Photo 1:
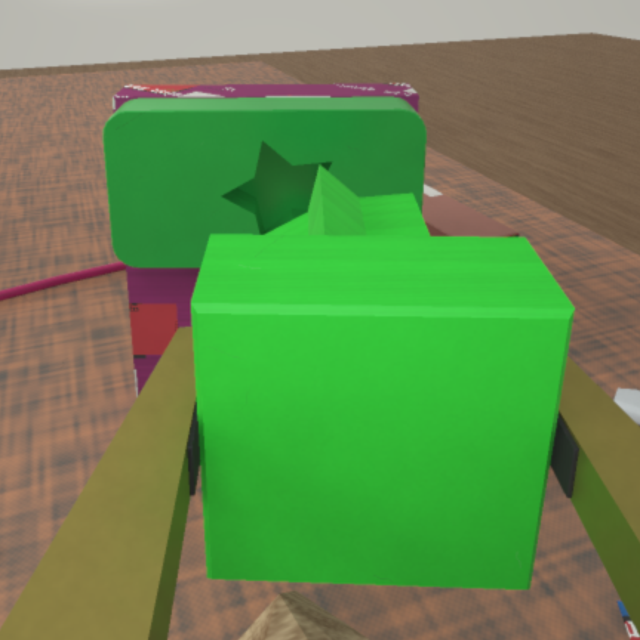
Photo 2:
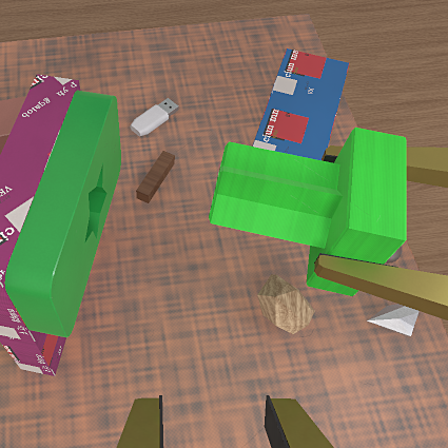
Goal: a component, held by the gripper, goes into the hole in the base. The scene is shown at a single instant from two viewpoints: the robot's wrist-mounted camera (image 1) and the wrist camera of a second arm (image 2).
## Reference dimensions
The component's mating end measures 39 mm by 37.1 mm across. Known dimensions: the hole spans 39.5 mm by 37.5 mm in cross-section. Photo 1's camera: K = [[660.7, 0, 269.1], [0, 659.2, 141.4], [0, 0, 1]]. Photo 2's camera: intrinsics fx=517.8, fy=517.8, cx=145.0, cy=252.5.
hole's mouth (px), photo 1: (282, 196)
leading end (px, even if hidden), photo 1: (343, 234)
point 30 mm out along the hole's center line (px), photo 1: (282, 233)
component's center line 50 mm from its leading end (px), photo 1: (360, 358)
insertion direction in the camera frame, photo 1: [0.02, -0.29, 0.96]
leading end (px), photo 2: (215, 185)
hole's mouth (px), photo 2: (96, 206)
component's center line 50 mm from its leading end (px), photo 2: (325, 209)
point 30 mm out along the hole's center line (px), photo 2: (158, 217)
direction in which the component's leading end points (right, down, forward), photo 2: [-0.97, -0.22, 0.09]
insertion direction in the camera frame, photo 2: [-0.98, -0.18, 0.11]
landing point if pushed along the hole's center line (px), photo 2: (102, 167)
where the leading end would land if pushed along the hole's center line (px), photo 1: (329, 166)
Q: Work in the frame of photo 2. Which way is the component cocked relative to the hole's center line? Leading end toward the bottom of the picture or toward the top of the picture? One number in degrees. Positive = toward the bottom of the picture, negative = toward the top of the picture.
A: -3
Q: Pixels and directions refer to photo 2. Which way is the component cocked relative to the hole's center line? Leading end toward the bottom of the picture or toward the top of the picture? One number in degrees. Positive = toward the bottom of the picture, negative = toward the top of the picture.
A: -3
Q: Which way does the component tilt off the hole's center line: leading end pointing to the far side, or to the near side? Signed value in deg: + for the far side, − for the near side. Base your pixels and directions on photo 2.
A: -1
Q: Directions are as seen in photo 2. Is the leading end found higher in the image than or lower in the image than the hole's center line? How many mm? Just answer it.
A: higher, 19 mm
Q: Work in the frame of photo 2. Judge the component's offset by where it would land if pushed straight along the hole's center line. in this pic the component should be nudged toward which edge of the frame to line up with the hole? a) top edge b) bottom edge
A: b
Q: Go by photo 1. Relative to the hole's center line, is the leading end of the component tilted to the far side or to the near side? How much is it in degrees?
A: near side, 2 degrees
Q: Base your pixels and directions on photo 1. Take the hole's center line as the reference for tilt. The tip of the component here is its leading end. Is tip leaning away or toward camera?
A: toward
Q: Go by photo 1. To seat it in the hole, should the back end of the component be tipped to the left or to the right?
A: right
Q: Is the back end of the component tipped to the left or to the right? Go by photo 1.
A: left
